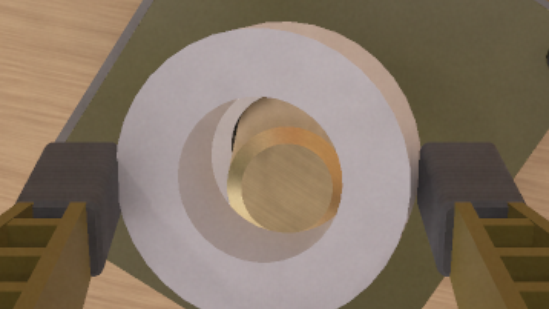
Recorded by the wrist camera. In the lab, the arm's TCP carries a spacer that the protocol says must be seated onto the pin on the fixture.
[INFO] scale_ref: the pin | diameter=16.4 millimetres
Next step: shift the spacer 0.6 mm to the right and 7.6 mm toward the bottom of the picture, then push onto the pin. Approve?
Not yet. Swing the spacer's tail end 12° to the right, pivoting on its leading end. Then make that move, and push it straight on.
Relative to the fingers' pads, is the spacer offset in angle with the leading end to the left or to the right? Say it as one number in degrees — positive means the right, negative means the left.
12
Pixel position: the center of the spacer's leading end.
(284, 158)
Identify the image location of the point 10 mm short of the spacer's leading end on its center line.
(266, 174)
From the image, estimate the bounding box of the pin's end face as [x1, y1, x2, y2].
[241, 143, 332, 233]
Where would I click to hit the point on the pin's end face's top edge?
(287, 143)
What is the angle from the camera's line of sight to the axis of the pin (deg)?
12
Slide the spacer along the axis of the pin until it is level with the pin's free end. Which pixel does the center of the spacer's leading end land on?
(282, 133)
